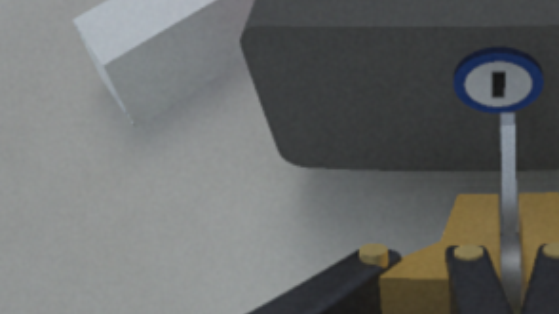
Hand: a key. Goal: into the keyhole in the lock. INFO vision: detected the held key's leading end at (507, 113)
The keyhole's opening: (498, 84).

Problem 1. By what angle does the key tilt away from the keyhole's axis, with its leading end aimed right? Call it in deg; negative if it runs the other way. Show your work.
Leading end at (507, 113)
30 mm back along its center line: (509, 255)
If it were straight, that would be at (511, 237)
The difference has a component of 2.3 px left
At about 5.19 px/mm, that's 2.3 / 5.19 = 0.4 mm
Its rear end leans asin(0.4 / 30) = 1° that way, so its leading end points right
Answer: +1

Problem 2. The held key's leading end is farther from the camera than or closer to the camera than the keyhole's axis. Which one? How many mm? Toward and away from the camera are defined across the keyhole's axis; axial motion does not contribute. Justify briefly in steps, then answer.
Leading end at (507, 113), keyhole at (498, 84)
Gap along the axis ≈ 8.0 mm
Pushed straight in, it lands at (506, 86)
Its miss has a component of 1.6 px farther from the camera
Scale that way ≈ 3.04 px/mm
Offset = 1.6 / 3.04 = 0.5 mm
Answer: Farther, 0.5 mm

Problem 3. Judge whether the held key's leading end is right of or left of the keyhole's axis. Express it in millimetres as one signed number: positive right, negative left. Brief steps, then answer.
Leading end at (507, 113), keyhole at (498, 84)
Gap along the axis ≈ 8.0 mm
Pushed straight in, it lands at (506, 86)
Its miss has a component of 8.1 px right
Scale that way ≈ 4.59 px/mm
Offset = 8.1 / 4.59 = 1.8 mm
Answer: +1.8

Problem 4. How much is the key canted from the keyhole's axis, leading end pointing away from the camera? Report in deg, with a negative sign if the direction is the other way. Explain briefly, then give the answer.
If it were straight, the key would be seen about 50° from end-on
It's seen about 83° from end-on
Its rear end leans 83 - 50 = 33° farther from the camera, so its leading end points closer to the camera
Answer: -33
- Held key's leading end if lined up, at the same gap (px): (499, 112)
